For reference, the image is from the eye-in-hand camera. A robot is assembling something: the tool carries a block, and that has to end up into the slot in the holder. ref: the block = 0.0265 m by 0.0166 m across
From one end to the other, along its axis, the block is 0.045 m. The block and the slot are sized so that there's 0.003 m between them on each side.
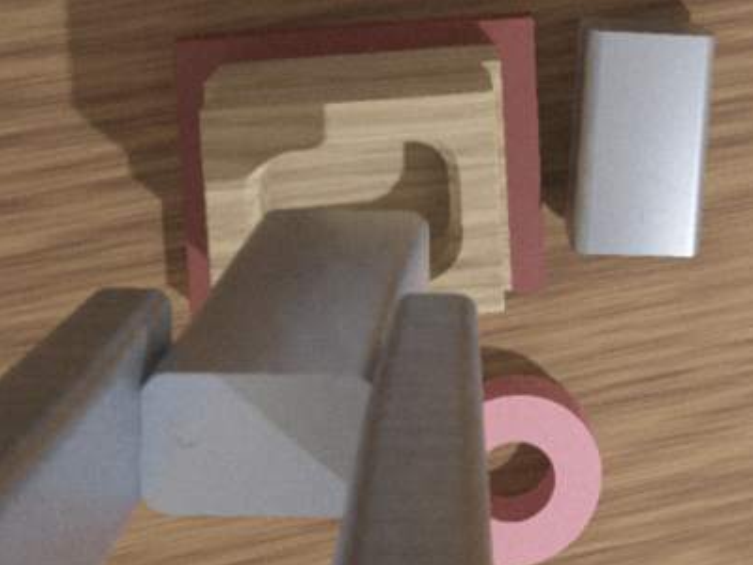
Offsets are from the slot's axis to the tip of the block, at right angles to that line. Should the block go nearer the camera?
Yes
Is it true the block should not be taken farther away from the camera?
Yes
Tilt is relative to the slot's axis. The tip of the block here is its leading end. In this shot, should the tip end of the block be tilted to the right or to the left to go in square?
It should be tilted to the left.
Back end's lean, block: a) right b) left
b
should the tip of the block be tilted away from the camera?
yes
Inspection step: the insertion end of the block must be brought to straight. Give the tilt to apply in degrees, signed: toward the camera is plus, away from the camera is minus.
-4°
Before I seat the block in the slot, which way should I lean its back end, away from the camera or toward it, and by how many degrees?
Toward the camera, by 4 degrees.
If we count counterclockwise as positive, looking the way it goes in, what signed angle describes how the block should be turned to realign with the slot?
4°
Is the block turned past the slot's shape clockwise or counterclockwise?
clockwise
